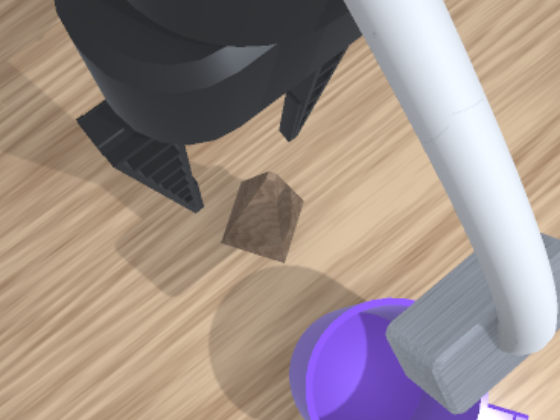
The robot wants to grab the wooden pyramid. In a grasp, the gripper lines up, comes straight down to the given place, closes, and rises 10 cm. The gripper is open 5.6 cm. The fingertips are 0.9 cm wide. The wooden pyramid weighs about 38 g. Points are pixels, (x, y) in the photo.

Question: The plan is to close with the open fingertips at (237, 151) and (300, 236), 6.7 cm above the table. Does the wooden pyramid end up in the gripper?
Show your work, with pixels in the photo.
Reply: Way in: clear.
The fingers overlap it by 2.5 cm from their tips.
Width at the pads: 1.9 cm
Once gripped, the pads press on it about 15° from head-on.
Weight: about 38 g
Center of mass: (264, 212), 0.0 cm horizontally from the middle of where it's gripped
The pads can hold that.
Answer: Yes.
